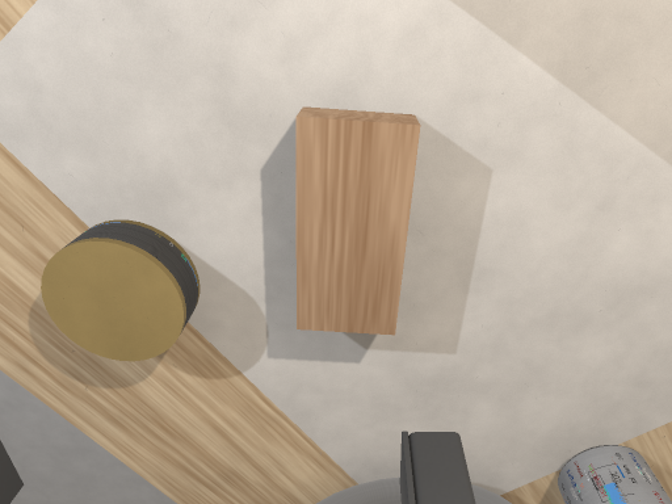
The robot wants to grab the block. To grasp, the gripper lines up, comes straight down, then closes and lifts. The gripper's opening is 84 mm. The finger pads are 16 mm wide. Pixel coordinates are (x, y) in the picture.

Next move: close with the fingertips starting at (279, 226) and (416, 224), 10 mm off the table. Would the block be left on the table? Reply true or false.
false
